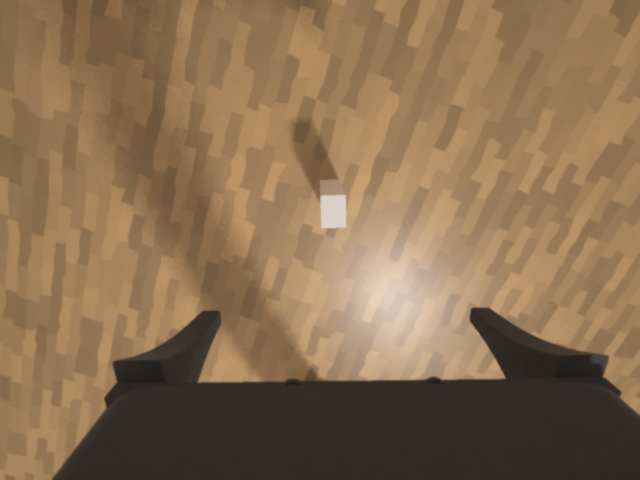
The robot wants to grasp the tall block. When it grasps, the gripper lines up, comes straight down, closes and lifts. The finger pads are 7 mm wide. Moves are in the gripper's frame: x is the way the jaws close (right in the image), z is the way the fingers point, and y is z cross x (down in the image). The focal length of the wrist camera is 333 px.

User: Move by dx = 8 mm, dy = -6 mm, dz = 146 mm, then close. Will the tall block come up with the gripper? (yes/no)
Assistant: yes
